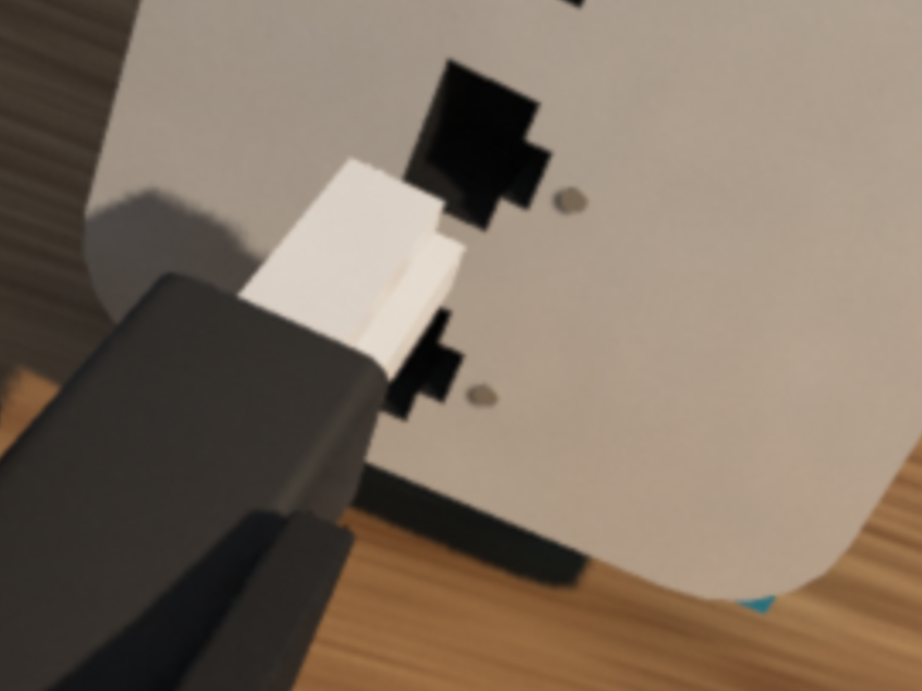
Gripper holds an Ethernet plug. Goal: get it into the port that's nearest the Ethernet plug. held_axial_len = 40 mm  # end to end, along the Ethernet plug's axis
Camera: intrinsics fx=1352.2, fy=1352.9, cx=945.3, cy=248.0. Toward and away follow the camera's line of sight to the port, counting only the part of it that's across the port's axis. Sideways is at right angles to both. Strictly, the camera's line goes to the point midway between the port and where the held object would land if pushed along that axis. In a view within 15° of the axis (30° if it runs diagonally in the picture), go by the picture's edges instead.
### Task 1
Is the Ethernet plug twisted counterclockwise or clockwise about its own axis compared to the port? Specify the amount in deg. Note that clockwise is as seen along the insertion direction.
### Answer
0°
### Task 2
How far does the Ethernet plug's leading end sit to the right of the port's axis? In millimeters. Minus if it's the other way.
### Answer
-0.4
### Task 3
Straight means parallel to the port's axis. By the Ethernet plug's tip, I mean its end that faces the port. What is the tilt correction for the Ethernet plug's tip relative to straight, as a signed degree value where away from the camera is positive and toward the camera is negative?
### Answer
+17°
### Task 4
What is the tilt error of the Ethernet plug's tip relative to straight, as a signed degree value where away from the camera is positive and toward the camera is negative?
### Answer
-17°
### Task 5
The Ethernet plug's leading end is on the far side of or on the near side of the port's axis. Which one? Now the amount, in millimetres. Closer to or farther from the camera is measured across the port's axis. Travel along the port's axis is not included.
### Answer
Far side, 4.5 mm
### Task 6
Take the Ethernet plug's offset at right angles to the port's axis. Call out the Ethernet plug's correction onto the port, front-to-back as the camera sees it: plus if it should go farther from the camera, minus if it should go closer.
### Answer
-4.5 mm
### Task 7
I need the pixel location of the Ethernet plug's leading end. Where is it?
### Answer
(385, 230)
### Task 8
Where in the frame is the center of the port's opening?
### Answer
(467, 148)
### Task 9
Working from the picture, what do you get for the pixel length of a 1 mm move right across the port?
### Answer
14.1
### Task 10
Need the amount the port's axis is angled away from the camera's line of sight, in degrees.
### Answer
31°
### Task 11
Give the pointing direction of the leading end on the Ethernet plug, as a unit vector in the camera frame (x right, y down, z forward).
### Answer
[0.18, -0.67, 0.72]
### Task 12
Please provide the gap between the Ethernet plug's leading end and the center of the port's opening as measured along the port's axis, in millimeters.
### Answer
8.1 mm
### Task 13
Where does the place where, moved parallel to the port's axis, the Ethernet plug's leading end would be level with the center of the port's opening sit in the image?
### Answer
(428, 182)
